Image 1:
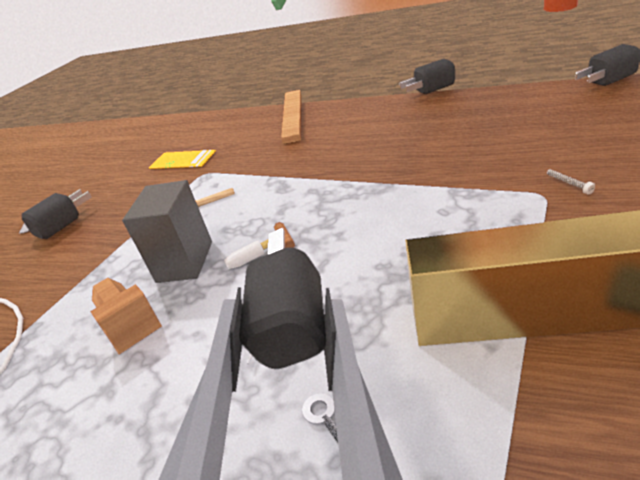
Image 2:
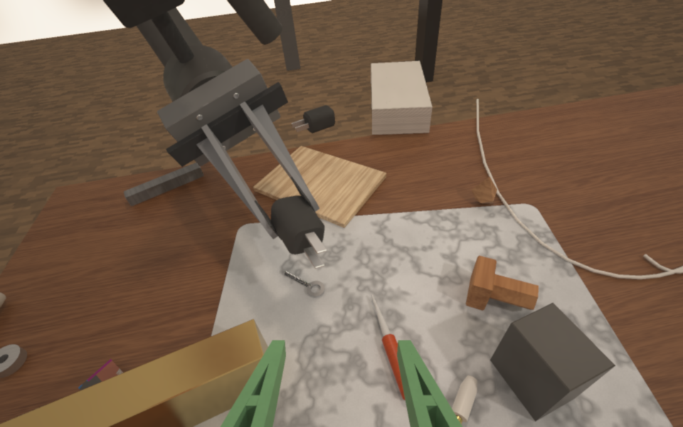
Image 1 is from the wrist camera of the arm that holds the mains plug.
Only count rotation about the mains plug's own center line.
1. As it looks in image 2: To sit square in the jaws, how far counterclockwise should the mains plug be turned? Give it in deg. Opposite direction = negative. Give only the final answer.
+29
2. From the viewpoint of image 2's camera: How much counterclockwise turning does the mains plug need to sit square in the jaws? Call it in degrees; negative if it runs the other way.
+29
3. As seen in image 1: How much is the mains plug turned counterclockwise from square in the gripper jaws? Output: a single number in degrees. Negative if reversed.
+29
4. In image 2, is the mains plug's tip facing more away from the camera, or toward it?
Toward
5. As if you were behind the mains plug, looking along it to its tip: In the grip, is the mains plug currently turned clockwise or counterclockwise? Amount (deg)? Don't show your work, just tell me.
Counterclockwise, 29 degrees
